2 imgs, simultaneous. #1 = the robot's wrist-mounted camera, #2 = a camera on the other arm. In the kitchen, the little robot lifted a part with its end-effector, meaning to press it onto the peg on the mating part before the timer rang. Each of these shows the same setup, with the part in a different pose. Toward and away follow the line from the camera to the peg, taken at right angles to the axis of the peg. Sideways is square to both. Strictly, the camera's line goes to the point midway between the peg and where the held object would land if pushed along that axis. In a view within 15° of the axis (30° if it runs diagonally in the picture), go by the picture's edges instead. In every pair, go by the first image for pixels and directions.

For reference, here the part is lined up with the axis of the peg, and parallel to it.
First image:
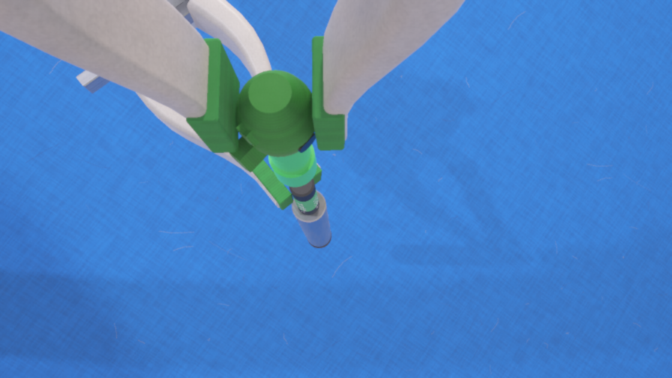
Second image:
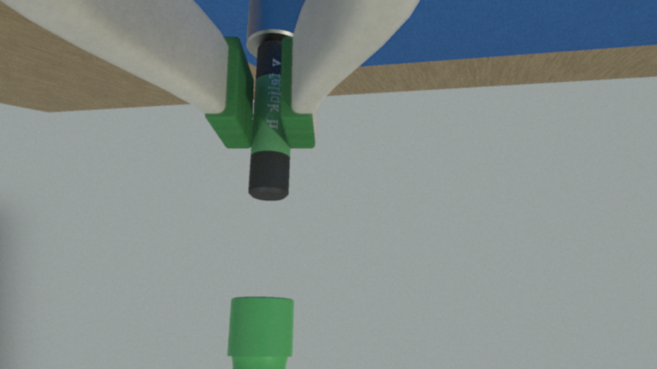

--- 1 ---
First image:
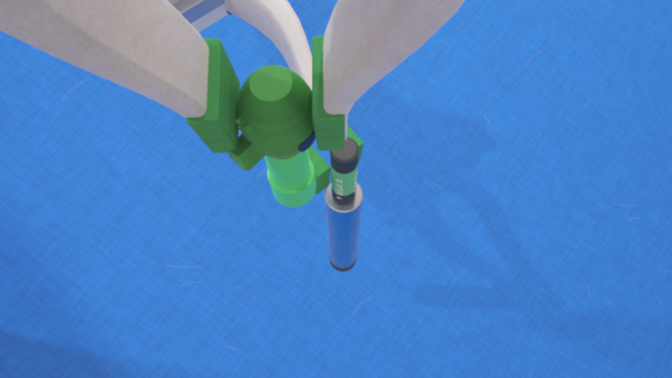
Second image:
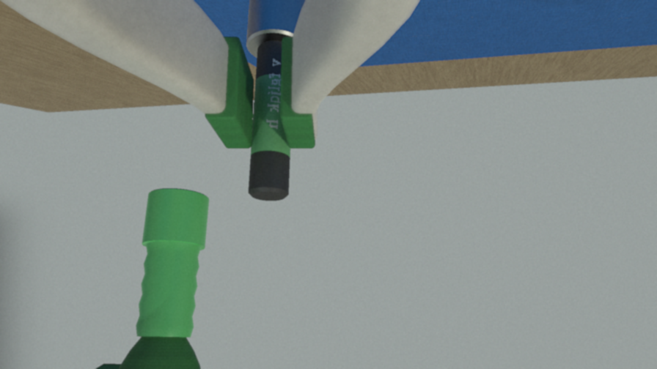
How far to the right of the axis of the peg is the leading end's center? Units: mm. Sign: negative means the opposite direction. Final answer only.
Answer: -18.6

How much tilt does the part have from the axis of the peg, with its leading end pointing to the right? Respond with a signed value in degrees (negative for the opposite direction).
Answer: 0

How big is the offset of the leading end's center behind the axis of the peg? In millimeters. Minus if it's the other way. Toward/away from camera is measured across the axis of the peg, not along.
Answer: -13.1
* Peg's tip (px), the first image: (344, 148)
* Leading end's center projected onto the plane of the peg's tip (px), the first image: (294, 187)
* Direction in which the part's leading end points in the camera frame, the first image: [0.00, 0.38, 0.93]
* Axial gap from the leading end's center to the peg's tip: 0.2 mm

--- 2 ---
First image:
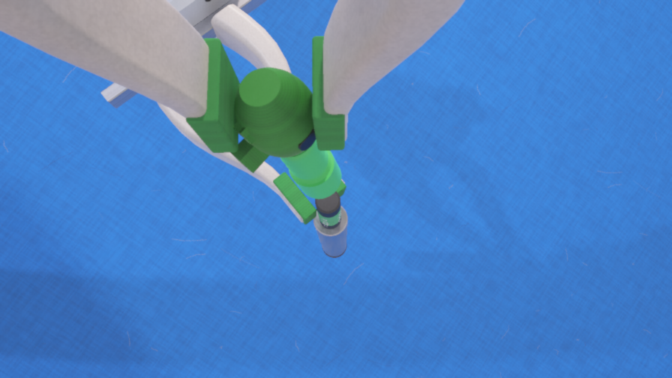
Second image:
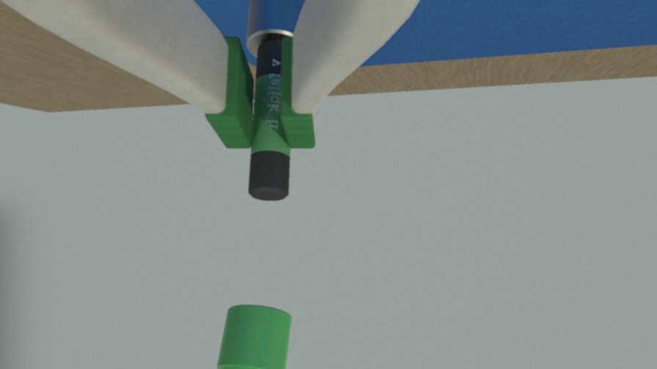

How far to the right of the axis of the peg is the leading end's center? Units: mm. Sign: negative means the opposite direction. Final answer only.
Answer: -1.6

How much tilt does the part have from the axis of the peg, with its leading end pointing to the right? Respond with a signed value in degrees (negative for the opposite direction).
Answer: +10

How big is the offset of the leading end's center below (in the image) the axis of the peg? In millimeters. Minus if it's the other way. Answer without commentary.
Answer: -1.7
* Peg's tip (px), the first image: (327, 200)
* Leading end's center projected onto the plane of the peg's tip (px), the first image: (323, 196)
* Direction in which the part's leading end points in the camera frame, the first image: [0.19, 0.31, 0.93]
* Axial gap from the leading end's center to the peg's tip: 29.1 mm

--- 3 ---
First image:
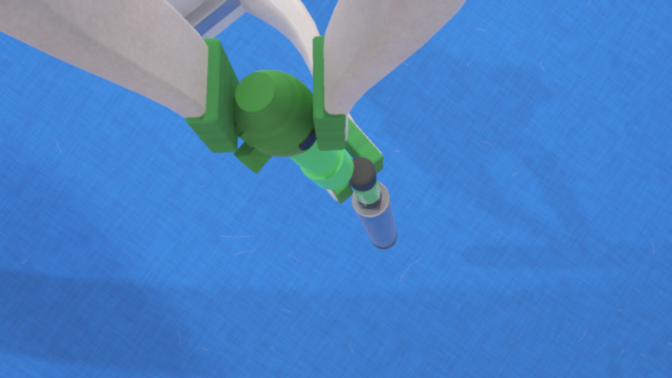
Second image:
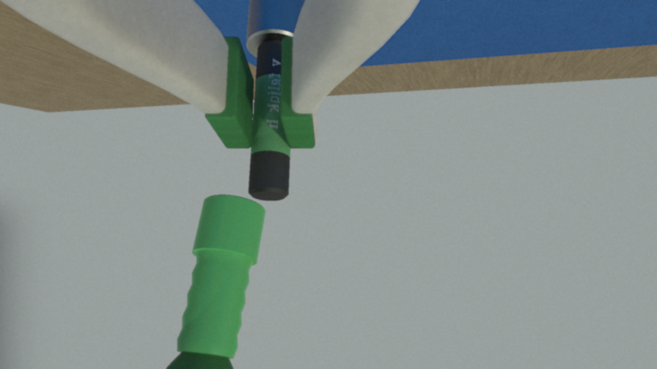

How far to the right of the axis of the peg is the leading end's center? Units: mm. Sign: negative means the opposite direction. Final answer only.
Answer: -8.4

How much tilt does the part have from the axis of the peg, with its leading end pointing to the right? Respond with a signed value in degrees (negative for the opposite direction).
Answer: +7
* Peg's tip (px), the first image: (360, 170)
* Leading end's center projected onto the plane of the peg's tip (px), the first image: (334, 172)
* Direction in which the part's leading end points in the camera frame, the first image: [0.27, 0.24, 0.93]
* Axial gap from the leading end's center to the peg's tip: 4.2 mm

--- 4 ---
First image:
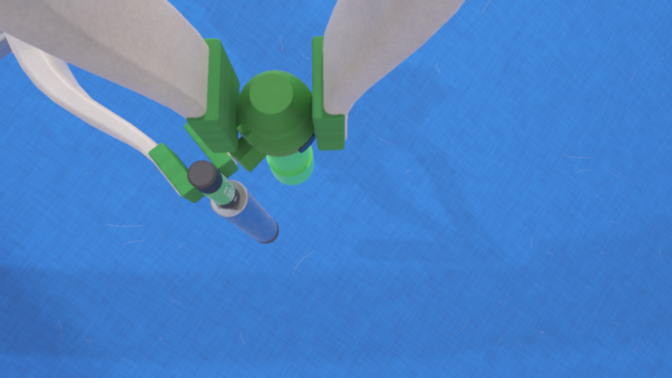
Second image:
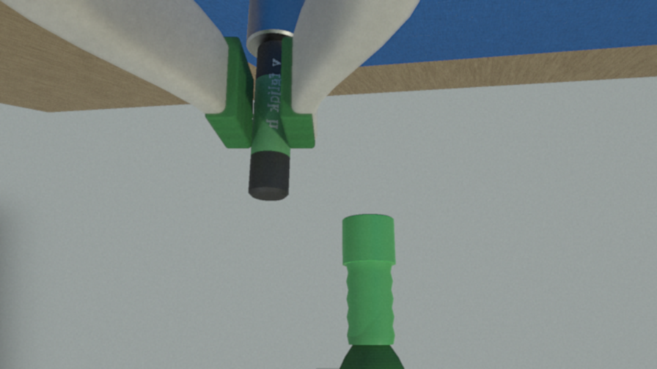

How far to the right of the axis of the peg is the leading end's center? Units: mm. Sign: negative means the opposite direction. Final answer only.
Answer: +32.1

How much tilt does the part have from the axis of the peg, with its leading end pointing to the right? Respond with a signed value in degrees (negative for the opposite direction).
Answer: -1

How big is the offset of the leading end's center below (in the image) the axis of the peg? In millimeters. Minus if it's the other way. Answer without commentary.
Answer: -2.9
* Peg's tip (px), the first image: (201, 173)
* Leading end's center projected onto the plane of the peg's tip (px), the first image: (292, 165)
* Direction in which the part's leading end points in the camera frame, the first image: [-0.01, 0.21, 0.98]
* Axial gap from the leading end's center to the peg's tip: 1.3 mm

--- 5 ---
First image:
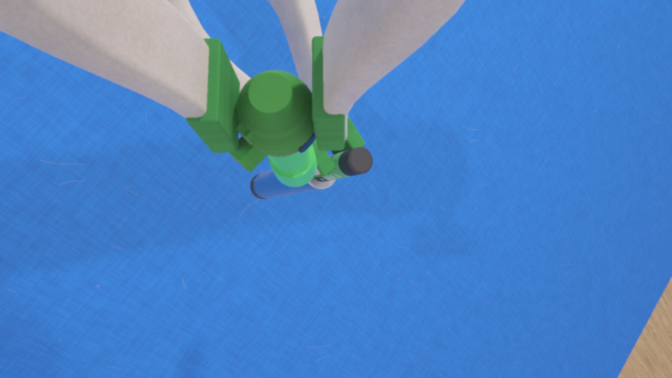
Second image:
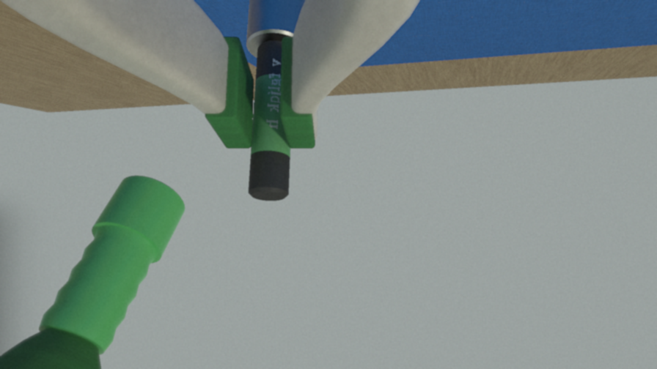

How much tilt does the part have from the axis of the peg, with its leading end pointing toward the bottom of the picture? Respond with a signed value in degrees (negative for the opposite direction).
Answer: +16

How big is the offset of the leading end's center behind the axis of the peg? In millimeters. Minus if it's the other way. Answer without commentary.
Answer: -27.3
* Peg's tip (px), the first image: (361, 160)
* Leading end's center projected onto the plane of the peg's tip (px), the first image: (291, 167)
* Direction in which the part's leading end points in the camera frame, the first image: [0.01, 0.22, 0.98]
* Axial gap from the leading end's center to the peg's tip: 4.5 mm
